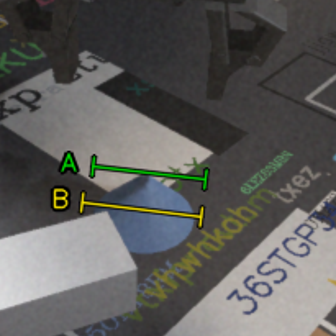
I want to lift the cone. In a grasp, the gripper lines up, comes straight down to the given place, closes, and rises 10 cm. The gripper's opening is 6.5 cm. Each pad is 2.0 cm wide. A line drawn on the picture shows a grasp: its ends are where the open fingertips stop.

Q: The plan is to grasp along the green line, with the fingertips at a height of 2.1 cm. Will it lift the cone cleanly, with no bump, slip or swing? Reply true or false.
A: false
